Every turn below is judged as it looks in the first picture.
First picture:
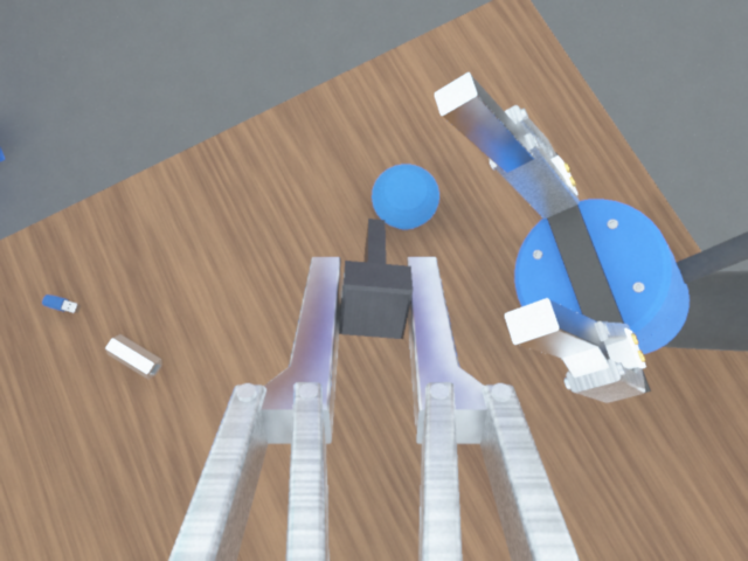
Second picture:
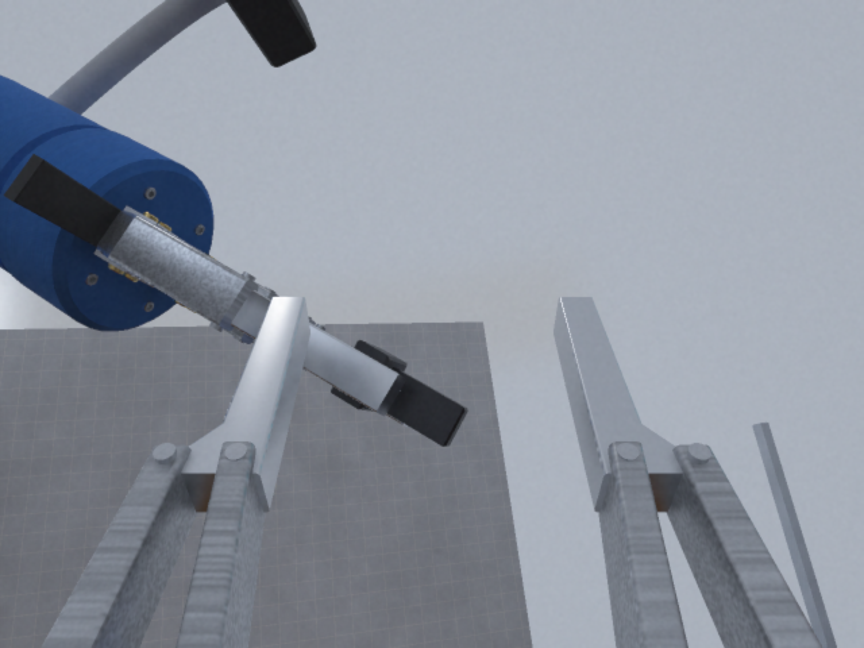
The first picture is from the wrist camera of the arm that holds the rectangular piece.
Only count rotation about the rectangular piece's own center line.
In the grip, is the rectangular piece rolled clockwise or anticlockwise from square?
clockwise
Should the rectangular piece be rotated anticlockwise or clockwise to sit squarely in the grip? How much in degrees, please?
anticlockwise, 6°
